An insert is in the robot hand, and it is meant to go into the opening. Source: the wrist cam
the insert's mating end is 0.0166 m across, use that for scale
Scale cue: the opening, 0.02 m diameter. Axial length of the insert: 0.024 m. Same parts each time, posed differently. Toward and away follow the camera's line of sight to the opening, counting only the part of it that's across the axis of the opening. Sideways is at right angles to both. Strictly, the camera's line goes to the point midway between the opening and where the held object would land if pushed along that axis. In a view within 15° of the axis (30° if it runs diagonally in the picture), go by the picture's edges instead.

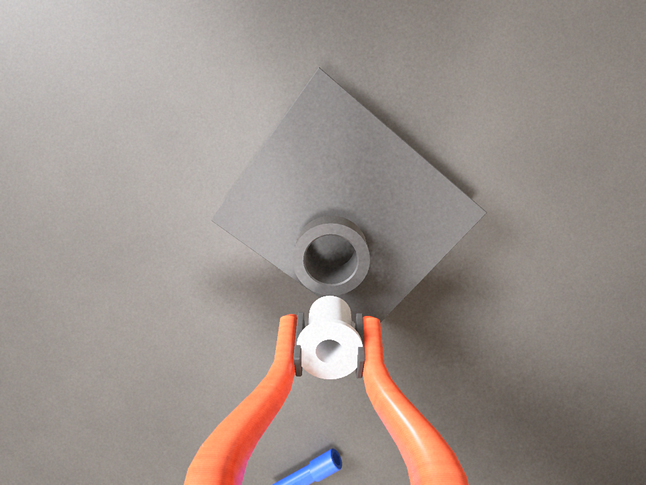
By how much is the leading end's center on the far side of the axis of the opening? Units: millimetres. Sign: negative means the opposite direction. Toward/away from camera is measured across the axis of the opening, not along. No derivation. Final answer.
+22.8

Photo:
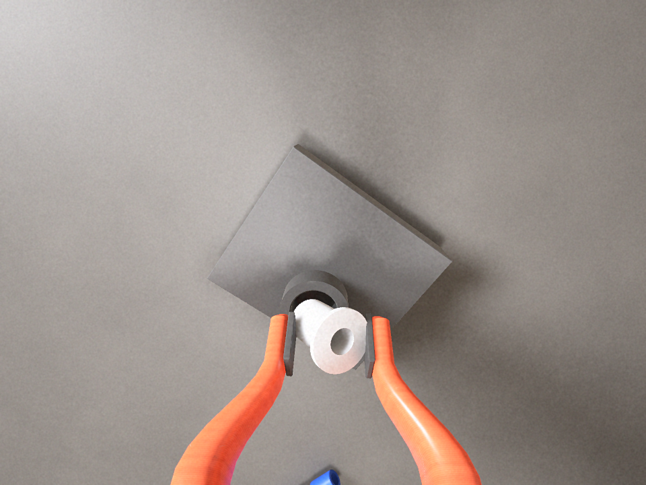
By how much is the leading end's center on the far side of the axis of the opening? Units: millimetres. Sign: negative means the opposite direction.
-2.7
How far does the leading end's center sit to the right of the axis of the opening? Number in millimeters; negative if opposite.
-1.3

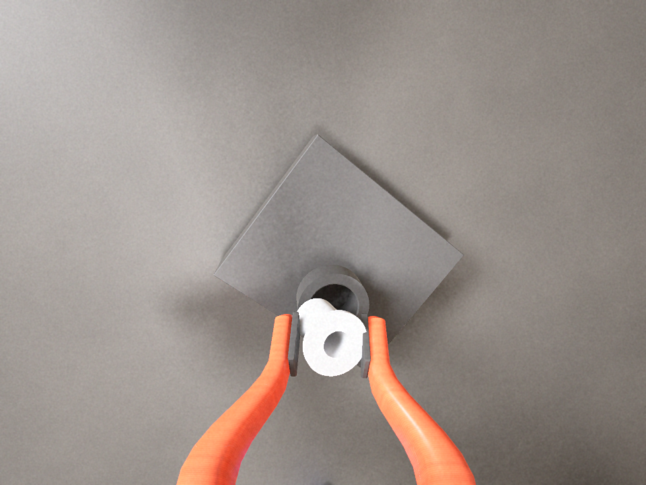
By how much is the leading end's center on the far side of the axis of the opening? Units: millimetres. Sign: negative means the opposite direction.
+0.4
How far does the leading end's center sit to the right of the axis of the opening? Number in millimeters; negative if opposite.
-8.4

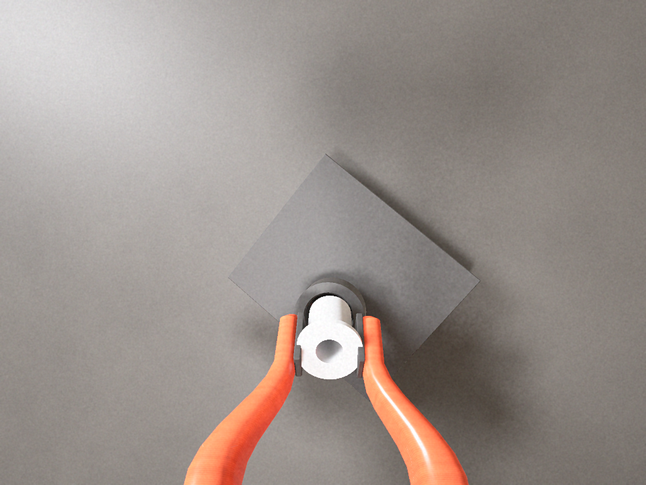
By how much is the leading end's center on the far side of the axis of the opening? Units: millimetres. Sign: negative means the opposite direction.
-2.4

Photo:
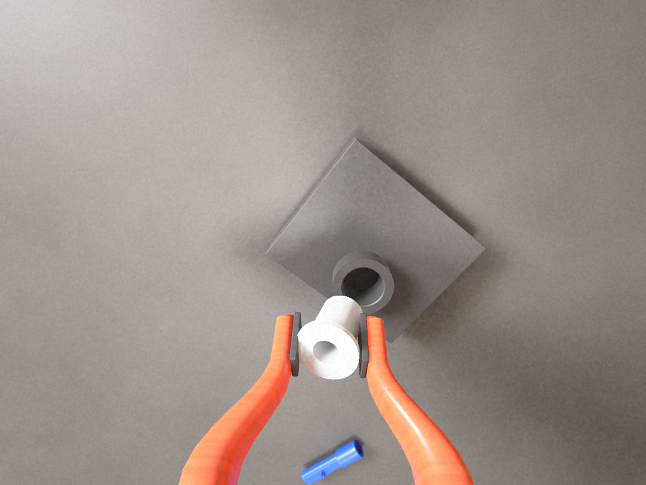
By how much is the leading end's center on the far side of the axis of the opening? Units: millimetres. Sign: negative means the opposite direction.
-3.9
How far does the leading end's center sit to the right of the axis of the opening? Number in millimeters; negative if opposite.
-10.1

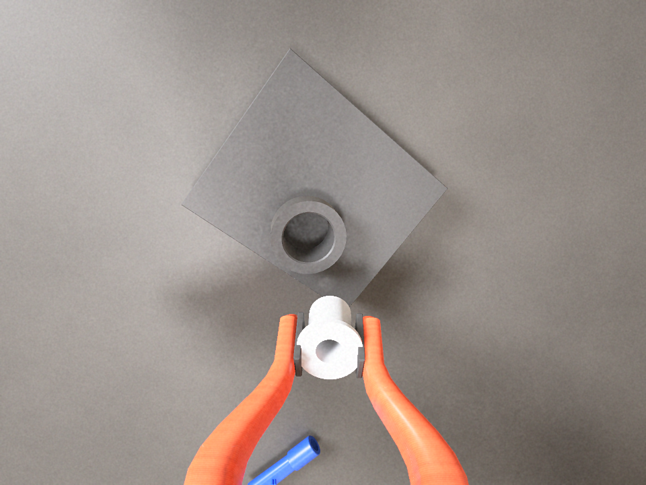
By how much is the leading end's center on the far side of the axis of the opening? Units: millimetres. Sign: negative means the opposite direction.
+30.9

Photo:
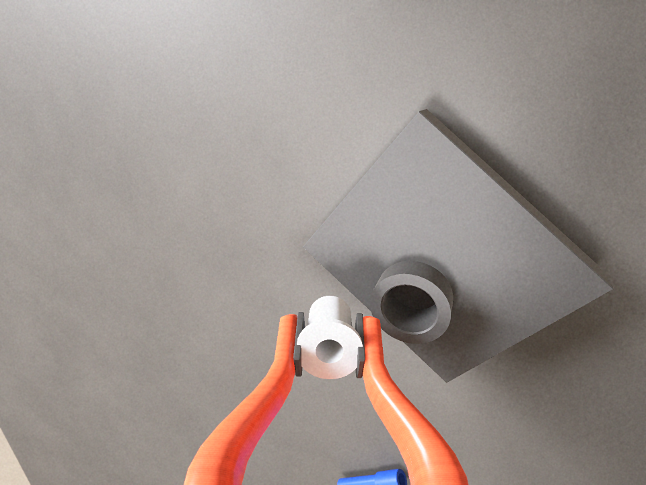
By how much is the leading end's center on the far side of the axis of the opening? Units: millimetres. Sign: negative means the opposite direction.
+17.3
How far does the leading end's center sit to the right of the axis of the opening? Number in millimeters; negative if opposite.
-25.4

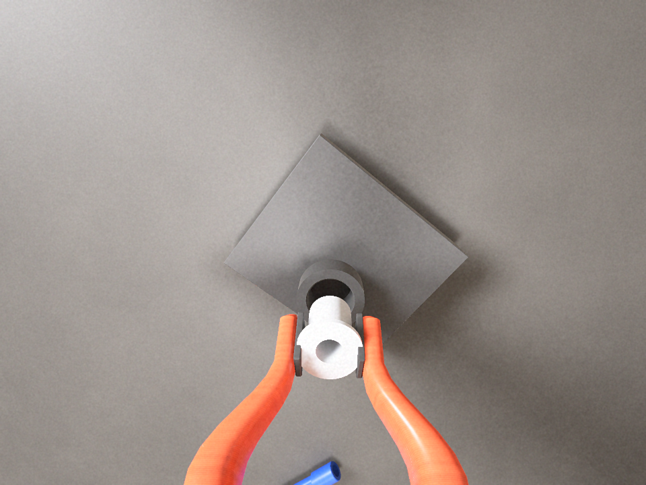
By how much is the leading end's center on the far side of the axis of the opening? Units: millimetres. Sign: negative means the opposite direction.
0.0
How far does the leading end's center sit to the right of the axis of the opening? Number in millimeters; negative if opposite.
0.0
